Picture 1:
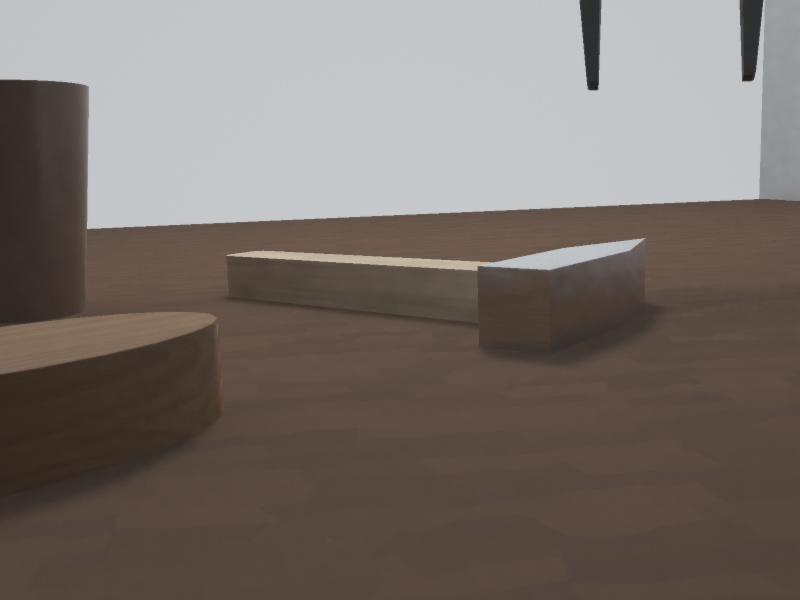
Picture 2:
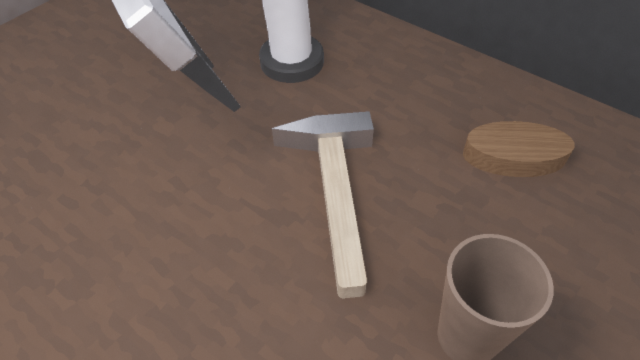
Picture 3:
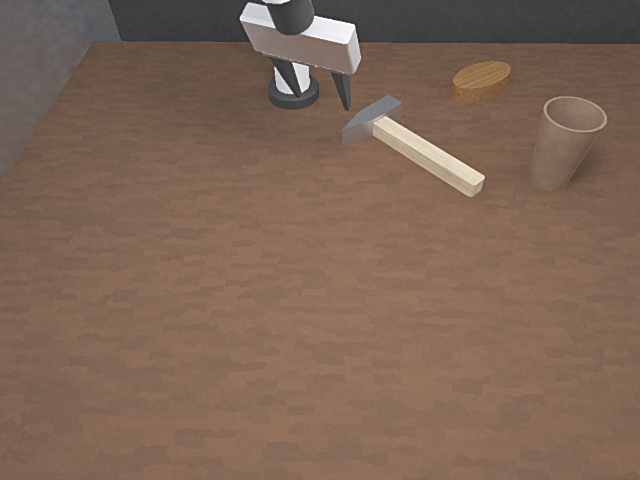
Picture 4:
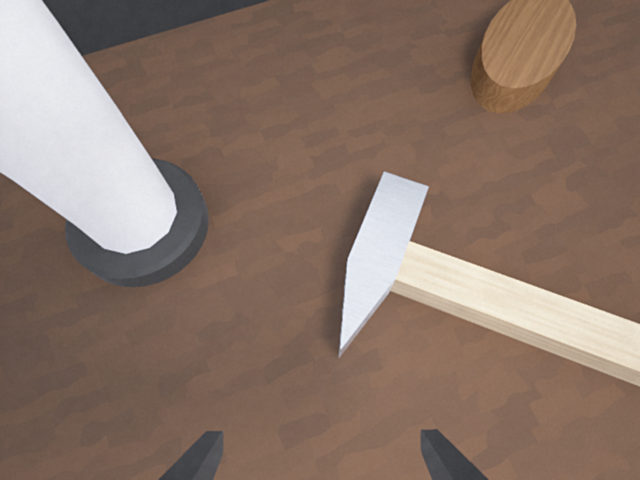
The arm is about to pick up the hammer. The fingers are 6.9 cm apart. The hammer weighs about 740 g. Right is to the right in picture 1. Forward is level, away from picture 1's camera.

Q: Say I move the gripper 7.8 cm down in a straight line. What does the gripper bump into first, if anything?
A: Nothing
